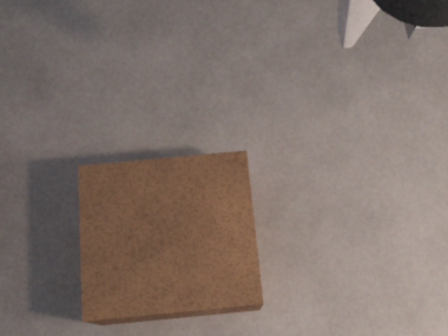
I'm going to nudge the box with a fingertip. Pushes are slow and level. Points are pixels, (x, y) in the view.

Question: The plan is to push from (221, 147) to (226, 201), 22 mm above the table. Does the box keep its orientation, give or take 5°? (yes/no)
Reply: no
